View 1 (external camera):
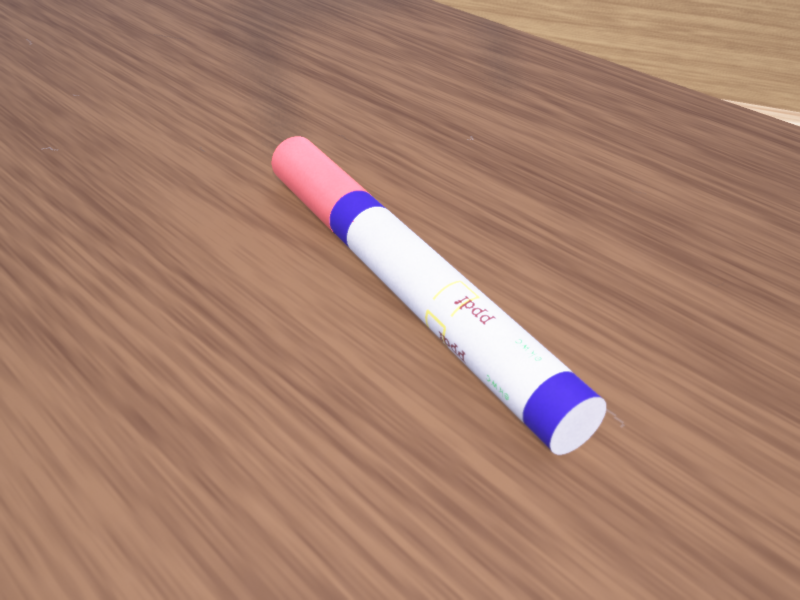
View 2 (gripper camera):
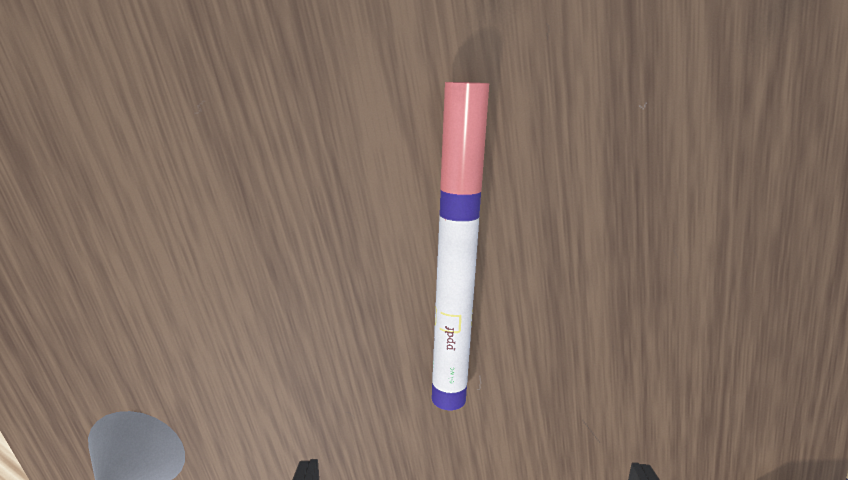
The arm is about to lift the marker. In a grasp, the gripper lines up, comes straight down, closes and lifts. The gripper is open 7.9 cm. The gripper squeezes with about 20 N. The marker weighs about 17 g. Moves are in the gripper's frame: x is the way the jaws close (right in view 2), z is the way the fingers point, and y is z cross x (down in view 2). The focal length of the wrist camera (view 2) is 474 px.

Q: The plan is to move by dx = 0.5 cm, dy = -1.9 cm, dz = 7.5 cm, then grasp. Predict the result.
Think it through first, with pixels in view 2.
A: Open fingertips: [368, 280] and [569, 283]
Their height above the table: 2.2 cm
Way in: clear.
Between the pads: nothing. They close 0.6 cm short of it.
Answer: The fingers miss it, and close on air.

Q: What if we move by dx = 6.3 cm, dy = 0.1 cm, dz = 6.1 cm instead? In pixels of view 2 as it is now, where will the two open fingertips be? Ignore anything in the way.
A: [519, 347] and [728, 349]

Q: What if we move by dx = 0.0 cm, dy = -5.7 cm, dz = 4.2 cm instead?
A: [336, 208] and [601, 212]

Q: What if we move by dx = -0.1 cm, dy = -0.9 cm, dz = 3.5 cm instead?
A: [338, 362] and [586, 365]

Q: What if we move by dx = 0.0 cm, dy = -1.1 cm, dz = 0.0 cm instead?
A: [316, 437] and [635, 441]

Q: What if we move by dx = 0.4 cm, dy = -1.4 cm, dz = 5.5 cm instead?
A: [361, 315] and [584, 318]
